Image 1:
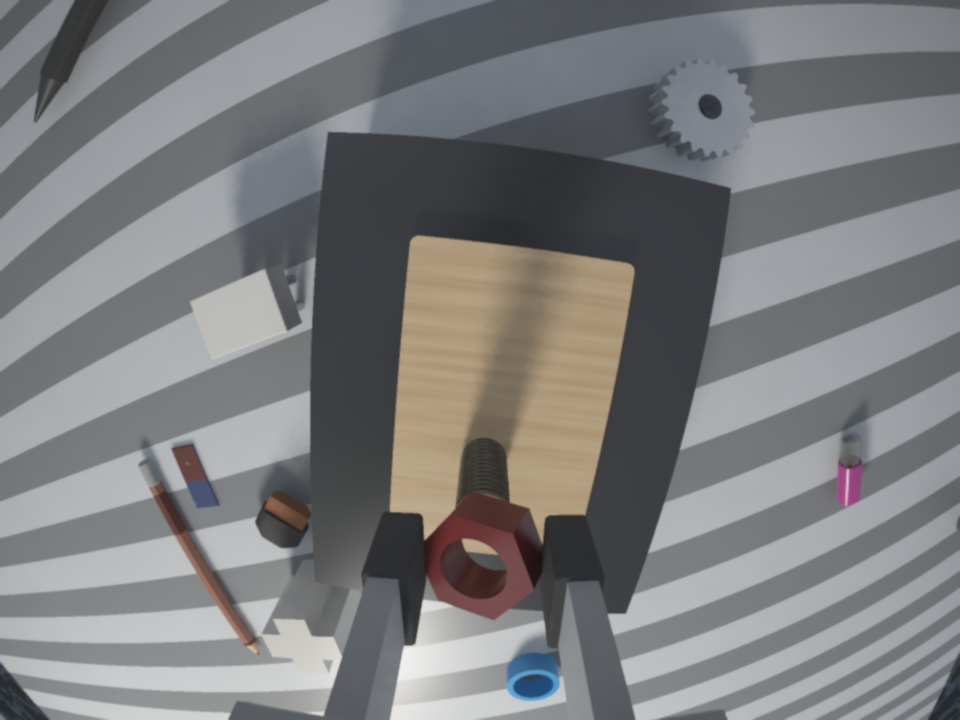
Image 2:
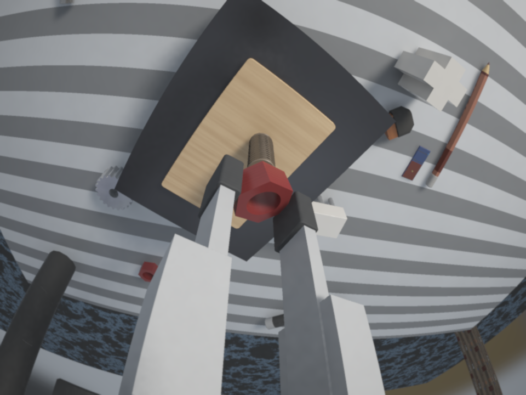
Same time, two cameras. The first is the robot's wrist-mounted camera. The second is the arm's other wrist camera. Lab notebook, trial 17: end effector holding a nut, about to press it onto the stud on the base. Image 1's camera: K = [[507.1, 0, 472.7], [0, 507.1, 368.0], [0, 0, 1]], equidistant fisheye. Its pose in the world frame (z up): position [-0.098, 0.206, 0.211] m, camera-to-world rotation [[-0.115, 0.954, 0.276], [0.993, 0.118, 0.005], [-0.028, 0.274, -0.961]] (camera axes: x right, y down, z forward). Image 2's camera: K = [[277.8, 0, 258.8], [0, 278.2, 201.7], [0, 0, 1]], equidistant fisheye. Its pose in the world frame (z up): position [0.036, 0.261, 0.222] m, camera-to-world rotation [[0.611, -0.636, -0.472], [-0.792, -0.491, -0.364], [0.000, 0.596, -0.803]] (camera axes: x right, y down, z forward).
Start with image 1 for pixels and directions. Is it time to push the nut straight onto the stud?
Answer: Not yet. Tilt the nut's back end 20° right and 5° farther from the camera, pivoting on its leading end. Move the nut 2.6 mm left. Then push it straight on.
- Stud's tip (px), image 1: (482, 516)
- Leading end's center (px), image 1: (492, 542)
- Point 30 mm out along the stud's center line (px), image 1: (481, 586)
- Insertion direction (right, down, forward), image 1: [0.03, -0.27, 0.96]
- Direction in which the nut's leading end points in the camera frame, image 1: [0.36, -0.18, 0.91]
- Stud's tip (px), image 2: (261, 171)
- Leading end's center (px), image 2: (256, 183)
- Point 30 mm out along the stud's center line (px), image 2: (261, 205)
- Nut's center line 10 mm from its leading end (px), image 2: (261, 198)
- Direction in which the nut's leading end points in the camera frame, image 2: [-0.25, -0.75, 0.61]
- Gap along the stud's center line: 13.0 mm
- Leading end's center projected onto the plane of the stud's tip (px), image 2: (256, 170)
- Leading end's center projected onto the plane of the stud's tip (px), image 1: (492, 515)
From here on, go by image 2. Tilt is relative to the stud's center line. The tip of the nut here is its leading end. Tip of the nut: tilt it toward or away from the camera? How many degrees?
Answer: Away, 15°
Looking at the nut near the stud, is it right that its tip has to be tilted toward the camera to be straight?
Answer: No
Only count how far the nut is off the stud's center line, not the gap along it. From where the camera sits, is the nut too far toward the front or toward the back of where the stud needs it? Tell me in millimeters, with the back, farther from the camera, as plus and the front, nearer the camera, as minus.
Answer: -1.1 mm
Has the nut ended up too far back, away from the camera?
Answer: No
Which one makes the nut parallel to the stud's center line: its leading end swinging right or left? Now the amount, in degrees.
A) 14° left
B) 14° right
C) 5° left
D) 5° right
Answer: B
